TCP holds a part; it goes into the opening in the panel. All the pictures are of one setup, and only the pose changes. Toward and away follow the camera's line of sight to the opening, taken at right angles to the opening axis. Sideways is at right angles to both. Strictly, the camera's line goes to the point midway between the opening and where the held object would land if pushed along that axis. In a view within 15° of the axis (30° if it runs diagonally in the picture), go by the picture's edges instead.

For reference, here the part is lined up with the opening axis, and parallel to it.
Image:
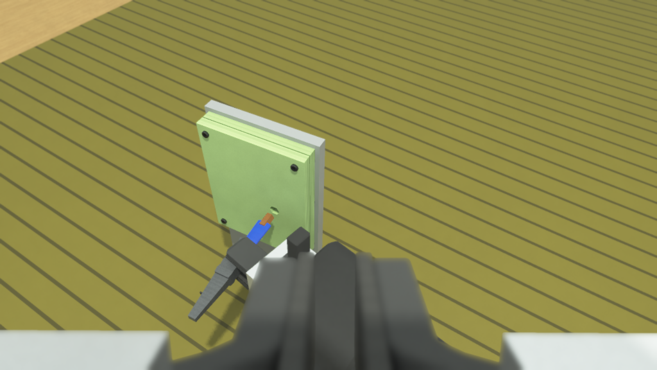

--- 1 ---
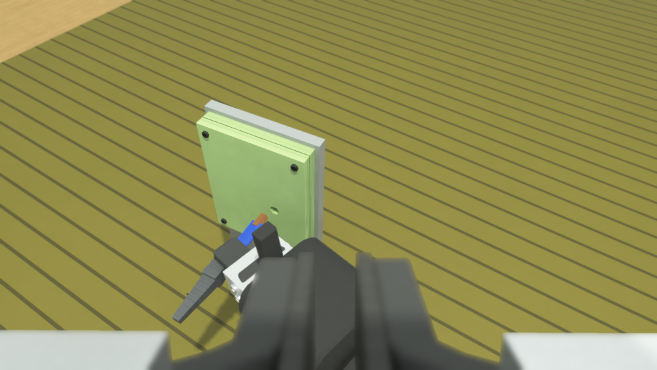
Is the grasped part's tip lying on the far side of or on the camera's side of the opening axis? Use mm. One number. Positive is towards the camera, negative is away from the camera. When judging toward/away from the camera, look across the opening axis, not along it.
5
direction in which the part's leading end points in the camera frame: [0.50, -0.64, 0.58]
